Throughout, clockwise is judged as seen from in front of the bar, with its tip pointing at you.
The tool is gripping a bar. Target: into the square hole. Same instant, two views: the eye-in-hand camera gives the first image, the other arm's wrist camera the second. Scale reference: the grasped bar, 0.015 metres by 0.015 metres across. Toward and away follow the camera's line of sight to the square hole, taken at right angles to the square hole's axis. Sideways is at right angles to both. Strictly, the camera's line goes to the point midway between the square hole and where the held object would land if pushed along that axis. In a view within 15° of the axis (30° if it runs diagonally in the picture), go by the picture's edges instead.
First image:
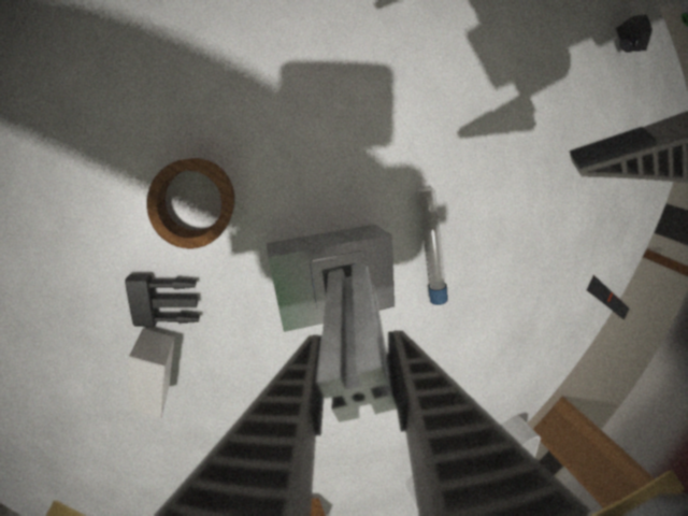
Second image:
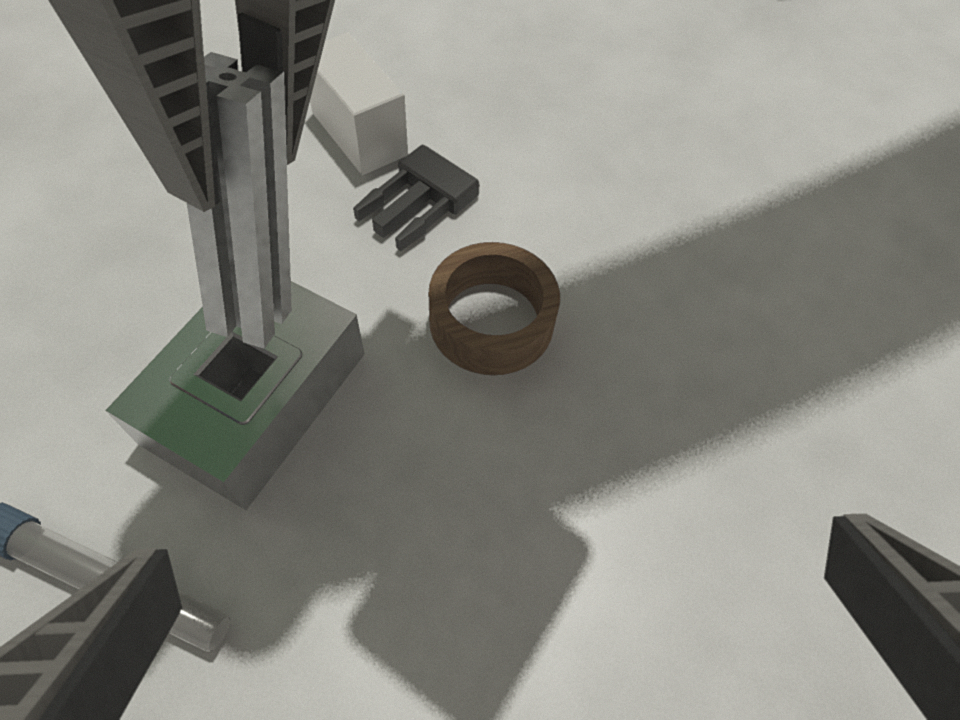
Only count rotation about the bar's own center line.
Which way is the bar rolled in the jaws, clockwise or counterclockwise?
Clockwise
